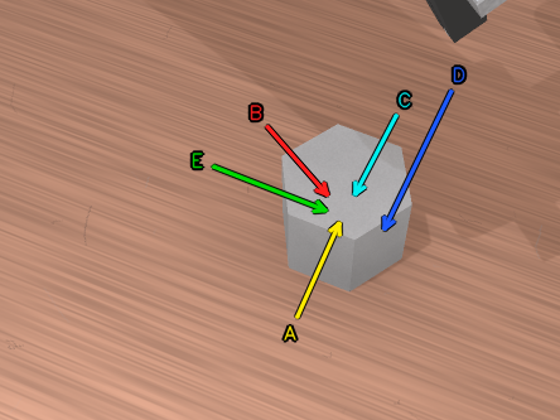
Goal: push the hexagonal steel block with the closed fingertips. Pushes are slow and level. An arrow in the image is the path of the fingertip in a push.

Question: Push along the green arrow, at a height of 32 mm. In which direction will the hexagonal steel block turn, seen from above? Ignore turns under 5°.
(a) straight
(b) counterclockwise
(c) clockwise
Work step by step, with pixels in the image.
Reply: The push goes from (213, 166) to (325, 210).
In the image, it goes mostly right.
The center of mass is at (343, 208). Projected to the push's height, it's at (345, 186).
The push's line passes below the center of mass.
Pushing right, below the center of mass, turns it counterclockwise.
Answer: b
